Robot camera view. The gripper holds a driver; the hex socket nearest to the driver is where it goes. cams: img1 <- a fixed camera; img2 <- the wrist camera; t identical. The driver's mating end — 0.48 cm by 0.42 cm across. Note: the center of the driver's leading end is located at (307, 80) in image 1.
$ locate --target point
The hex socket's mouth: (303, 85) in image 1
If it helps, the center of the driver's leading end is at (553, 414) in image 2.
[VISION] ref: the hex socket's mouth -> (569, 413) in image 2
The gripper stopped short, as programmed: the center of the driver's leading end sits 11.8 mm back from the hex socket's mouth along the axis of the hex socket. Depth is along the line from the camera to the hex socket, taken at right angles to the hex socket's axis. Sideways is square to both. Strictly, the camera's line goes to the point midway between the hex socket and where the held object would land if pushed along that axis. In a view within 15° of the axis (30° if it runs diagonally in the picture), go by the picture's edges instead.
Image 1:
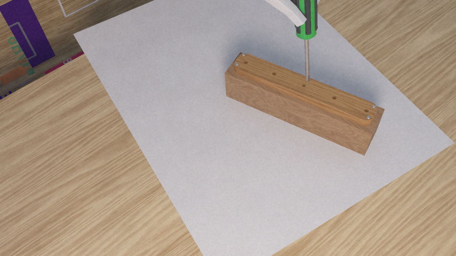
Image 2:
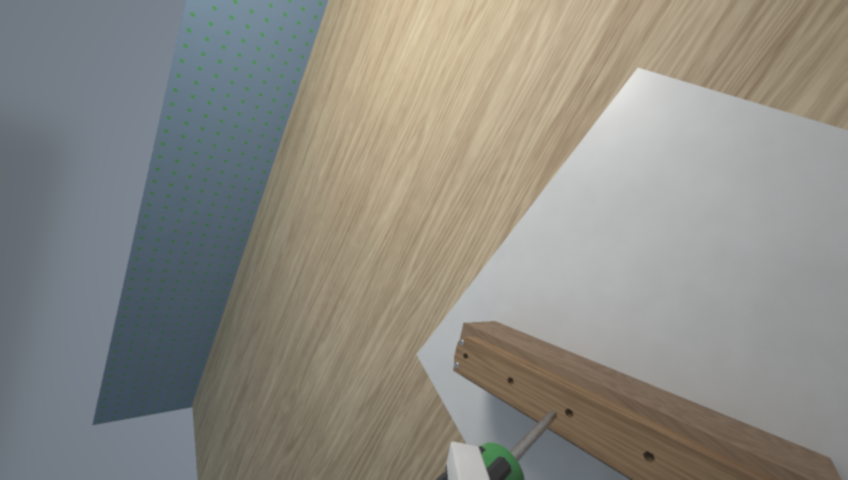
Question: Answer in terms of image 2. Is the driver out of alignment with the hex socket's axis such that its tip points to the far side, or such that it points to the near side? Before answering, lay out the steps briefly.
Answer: Tip at (553, 414)
50 mm back along its center line: (520, 449)
If it were straight, that would be at (506, 439)
The difference has a component of 6.3 px to the near side
At about 1.76 px/mm, that's 6.3 / 1.76 = 3.6 mm
Its tail end leans asin(3.6 / 50) = 4° that way, so its tip points to the far side
Answer: far side
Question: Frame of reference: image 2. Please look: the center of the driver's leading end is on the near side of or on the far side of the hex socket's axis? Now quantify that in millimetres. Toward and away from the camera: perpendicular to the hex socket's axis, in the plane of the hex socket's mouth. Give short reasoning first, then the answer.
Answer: Image 2: tip at (553, 414), hex socket at (569, 413)
Image 1: tip at (307, 80), hex socket at (303, 85)
Let g be the gap along the axis, d the offset away from image 2's camera, and s the offset downward in image 2
s ≈ -3.3 mm
In image 2 it looks 7.8 mm out along the axis: 0.46 g + 0.89 d + 0.01 s = 7.8
In image 1 it looks 4.1 mm across the axis (right is positive): 0.84 d - 0.55 s = 4.1
Solving: g = 11.8 mm, d = 2.7 mm
Answer: far side, 2.7 mm
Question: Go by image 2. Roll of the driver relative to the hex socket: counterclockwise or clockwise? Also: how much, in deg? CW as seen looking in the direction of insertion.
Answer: Unclear from this view: somewhere between 28° clockwise and 5° counterclockwise. I'd look again from closer, or from another side.
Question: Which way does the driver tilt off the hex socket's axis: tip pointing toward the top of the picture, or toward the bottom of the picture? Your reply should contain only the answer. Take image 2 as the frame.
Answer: up
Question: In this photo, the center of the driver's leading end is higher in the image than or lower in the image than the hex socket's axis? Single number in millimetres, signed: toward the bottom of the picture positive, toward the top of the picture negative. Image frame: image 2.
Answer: -3.3
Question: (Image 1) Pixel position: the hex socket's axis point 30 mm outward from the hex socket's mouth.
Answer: (305, 68)
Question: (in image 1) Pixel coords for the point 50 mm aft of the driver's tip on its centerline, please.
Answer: (306, 48)
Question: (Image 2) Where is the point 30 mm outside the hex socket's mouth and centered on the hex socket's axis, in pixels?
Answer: (546, 426)
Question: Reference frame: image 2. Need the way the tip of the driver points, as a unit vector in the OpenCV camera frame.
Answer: [0.62, 0.11, 0.78]
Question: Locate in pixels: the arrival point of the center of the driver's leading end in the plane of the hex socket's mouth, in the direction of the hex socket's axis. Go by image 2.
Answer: (561, 409)
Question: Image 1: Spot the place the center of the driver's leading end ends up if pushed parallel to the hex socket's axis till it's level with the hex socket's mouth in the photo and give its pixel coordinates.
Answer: (307, 86)
